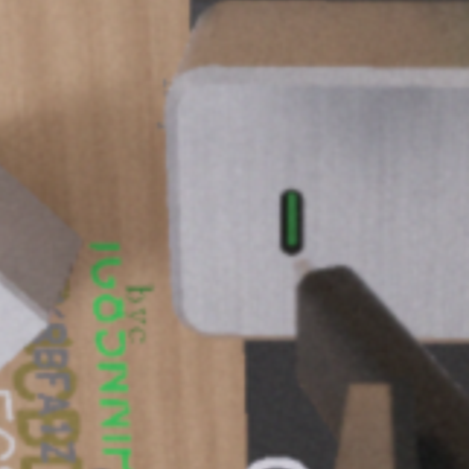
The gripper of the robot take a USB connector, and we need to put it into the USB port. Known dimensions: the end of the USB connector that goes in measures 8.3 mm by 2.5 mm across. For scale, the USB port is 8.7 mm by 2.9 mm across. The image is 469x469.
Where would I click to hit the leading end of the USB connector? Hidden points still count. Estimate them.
(302, 295)

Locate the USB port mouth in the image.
(291, 222)

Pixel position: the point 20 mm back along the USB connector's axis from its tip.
(377, 391)

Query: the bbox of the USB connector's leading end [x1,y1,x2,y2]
[290, 257, 314, 332]

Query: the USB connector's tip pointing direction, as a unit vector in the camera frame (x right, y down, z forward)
[-0.33, -0.25, 0.91]

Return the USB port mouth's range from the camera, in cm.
15.5 cm

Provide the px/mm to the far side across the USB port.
7.7

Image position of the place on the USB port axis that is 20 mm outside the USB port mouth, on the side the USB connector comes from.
(282, 306)

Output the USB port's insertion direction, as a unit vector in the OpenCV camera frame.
[0.03, -0.31, 0.95]

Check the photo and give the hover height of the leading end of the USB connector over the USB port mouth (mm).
22

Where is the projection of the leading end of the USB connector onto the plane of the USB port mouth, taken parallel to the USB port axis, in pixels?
(309, 202)

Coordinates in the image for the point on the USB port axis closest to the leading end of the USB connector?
(281, 317)

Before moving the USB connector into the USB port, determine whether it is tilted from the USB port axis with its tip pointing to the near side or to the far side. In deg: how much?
4° to the far side

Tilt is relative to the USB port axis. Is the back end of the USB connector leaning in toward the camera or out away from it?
toward

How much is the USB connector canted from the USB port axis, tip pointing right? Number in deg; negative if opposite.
-21

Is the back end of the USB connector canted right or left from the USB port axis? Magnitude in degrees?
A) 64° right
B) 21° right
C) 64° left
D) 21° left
B

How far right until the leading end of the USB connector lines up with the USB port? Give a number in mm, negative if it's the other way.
-2

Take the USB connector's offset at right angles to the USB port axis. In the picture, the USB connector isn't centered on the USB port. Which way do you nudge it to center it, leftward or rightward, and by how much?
Leftward, 2 mm

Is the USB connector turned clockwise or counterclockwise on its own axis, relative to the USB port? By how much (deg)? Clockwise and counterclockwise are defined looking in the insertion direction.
0°

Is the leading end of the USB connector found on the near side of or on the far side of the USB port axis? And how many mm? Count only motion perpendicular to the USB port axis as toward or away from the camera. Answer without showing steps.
3 mm to the near side

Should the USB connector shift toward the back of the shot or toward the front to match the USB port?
Toward the back

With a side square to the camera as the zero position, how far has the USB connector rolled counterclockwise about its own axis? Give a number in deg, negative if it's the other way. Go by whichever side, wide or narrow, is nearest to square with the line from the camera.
-33
